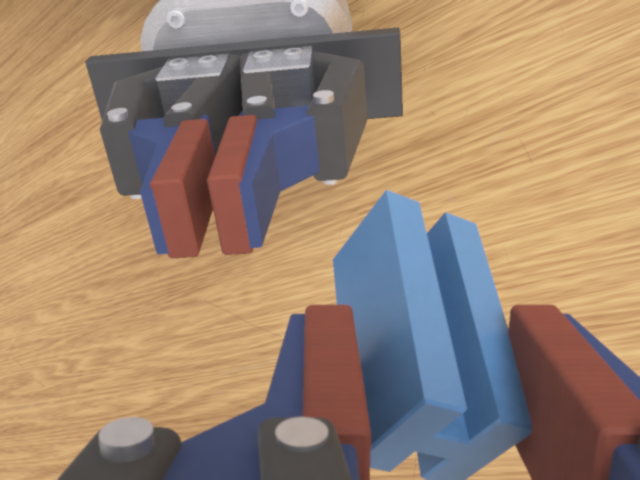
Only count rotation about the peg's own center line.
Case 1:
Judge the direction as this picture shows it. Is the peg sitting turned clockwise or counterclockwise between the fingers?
Clockwise
